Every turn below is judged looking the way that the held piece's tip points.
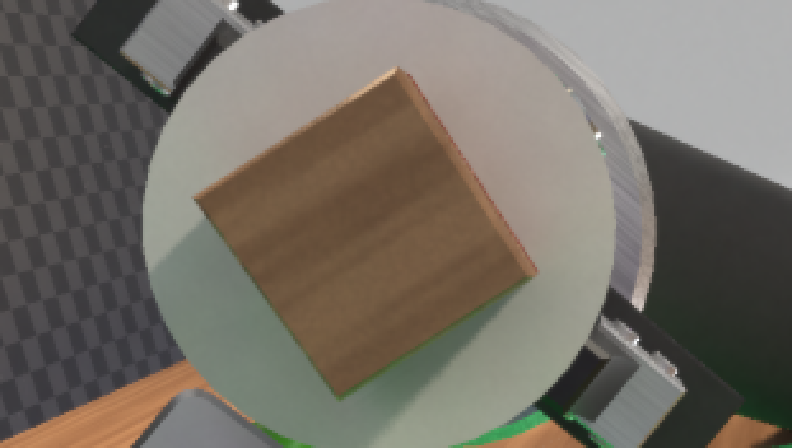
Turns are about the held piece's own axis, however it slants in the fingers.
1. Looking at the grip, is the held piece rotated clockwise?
No

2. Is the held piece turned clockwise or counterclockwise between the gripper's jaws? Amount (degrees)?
18 deg counterclockwise
